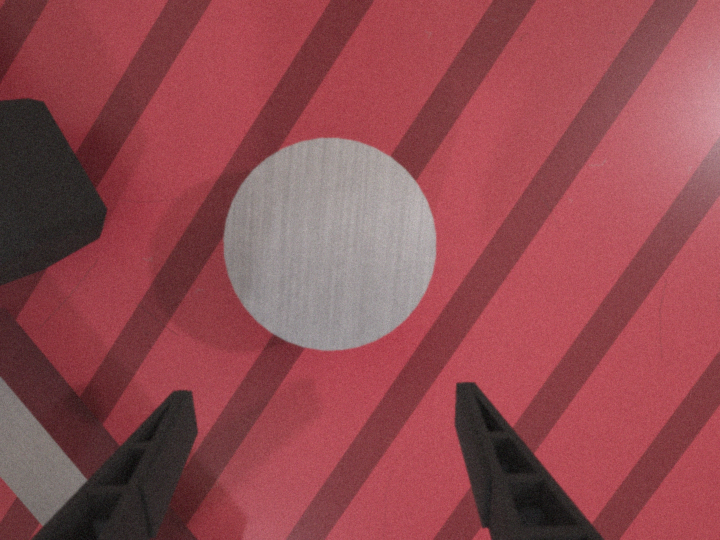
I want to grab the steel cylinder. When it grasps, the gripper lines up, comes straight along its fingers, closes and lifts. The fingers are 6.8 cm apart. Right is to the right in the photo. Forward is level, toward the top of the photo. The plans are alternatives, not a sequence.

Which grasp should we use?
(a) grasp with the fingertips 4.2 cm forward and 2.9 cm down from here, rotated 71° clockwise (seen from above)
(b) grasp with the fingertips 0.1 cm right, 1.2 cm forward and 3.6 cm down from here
(a)

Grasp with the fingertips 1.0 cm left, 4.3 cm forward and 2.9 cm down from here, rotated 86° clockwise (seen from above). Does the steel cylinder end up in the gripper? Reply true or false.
true

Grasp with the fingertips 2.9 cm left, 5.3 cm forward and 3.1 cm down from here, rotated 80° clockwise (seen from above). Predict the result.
A finger hits the steel cylinder on the way in.

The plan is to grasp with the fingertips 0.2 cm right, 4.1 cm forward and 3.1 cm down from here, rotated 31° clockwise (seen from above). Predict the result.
It's held firmly, and lifts cleanly.

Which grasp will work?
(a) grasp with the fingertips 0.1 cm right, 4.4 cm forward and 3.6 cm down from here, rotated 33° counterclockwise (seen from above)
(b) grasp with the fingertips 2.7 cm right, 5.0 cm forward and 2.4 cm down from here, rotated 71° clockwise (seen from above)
(a)

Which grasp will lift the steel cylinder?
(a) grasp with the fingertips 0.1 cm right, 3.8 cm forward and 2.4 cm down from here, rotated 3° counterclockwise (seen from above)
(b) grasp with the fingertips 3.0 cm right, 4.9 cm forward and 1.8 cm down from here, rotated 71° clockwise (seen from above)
(a)

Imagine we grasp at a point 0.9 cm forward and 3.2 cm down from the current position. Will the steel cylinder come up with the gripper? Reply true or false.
false

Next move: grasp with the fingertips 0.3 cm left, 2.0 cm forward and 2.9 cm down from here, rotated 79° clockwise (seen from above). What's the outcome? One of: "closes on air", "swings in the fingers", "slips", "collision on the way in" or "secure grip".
collision on the way in

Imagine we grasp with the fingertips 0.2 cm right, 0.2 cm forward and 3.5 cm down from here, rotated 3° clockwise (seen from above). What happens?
The fingers miss it, and close on air.
